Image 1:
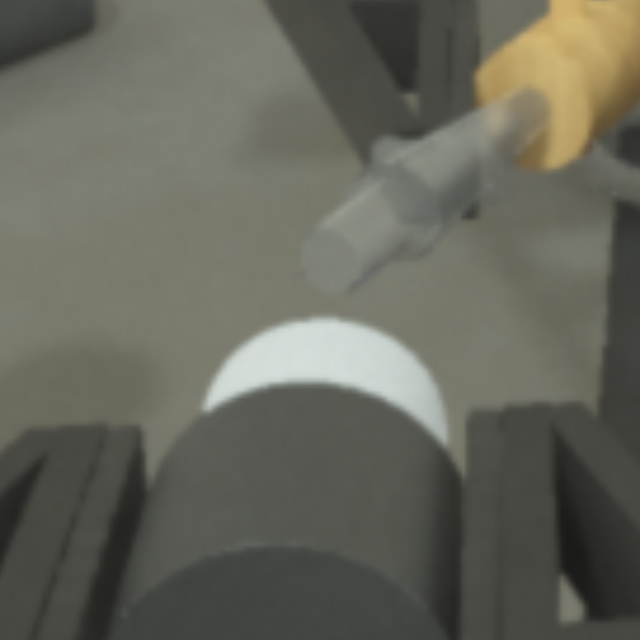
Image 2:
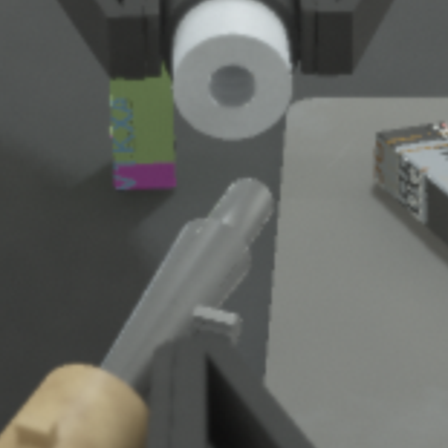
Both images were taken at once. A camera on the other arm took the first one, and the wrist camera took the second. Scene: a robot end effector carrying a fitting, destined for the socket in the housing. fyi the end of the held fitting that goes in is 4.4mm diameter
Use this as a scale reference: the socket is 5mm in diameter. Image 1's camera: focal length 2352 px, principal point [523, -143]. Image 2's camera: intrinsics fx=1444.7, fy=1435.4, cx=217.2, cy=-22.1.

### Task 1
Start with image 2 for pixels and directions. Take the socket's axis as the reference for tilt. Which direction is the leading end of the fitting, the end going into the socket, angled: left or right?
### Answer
right

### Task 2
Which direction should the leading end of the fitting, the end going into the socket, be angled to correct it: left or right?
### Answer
left

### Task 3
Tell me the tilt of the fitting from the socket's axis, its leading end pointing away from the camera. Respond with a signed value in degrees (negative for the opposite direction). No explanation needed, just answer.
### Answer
-1

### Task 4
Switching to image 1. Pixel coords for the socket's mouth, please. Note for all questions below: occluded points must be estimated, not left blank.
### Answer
[324, 431]

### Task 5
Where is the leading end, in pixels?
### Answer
[330, 261]

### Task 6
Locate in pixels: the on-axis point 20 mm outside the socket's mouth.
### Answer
[350, 270]

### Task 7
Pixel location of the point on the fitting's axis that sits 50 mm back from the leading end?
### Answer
[628, 33]

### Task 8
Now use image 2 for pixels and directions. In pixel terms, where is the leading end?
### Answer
[252, 198]

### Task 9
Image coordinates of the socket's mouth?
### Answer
[232, 87]

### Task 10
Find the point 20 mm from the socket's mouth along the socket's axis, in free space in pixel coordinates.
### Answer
[237, 188]

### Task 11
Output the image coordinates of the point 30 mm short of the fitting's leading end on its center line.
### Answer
[99, 414]

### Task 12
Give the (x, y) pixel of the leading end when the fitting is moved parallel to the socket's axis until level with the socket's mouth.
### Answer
[245, 87]

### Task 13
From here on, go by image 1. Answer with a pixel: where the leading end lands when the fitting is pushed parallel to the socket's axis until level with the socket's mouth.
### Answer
[299, 434]
